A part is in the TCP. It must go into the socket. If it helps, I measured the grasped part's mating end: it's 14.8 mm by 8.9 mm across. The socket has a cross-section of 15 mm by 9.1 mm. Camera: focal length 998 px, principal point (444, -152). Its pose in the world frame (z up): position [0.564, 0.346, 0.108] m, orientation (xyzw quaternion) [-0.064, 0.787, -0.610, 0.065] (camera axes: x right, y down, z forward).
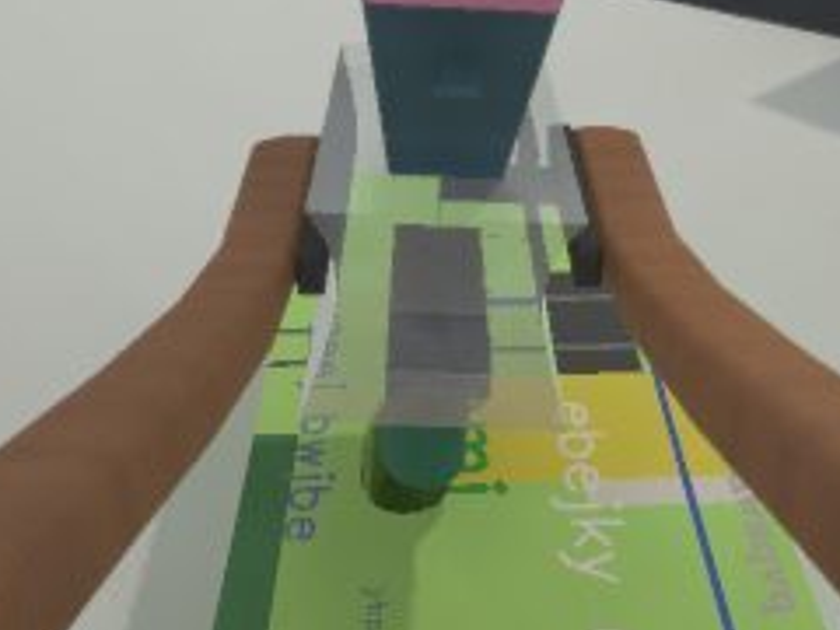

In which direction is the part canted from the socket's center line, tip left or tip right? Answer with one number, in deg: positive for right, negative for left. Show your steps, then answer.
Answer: Tip at (423, 433)
30 mm back along its center line: (440, 180)
If it were straight, that would be at (414, 185)
The difference has a component of 26.1 px right
At about 10.01 px/mm, that's 26.1 / 10.01 = 2.6 mm
Its back end leans asin(2.6 / 30) = 5° that way, so its tip points left
So: -5

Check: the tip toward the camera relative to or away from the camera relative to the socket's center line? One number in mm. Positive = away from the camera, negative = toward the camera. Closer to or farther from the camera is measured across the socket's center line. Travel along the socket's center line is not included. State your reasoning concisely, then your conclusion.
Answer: Tip at (423, 433), socket at (408, 449)
Gap along the axis ≈ 2.9 mm
Pushed straight in, it lands at (424, 455)
Its miss has a component of 7.6 px toward the camera
Scale that way ≈ 7.69 px/mm
Offset = 7.6 / 7.69 = 1.0 mm
So: -1.0

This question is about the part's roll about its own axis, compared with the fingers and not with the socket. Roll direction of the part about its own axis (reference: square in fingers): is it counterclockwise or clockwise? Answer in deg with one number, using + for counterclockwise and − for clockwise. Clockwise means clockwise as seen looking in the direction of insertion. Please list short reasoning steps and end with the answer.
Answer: Across its tip, its midline runs from (384, 431) to (462, 434)
Square in the fingers, that would run from (384, 431) to (462, 434)
So it's rolled about 0°
So: 0

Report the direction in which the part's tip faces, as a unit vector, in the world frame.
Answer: [0.08, 0.05, -1.00]

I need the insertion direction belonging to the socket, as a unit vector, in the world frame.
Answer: [0.00, 0.00, -1.00]

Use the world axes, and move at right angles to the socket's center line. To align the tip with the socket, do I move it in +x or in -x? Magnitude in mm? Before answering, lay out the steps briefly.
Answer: Move right ≈ -1.7 mm, along [-0.97, -0.24, 0.00]
Move away from the camera ≈ 1.0 mm, along [0.24, -0.97, 0.00]
x: -1.7 × -0.97 + 1.0 × 0.24 = 1.9 mm
So: 1.9 mm +x

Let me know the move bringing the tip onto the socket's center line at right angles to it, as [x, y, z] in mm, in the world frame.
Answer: [1.9, -0.5, 0.0]
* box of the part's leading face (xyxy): [383, 384, 463, 488]
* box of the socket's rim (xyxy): [364, 395, 450, 510]
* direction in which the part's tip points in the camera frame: [-0.06, 0.97, 0.22]
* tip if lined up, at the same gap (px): (407, 426)
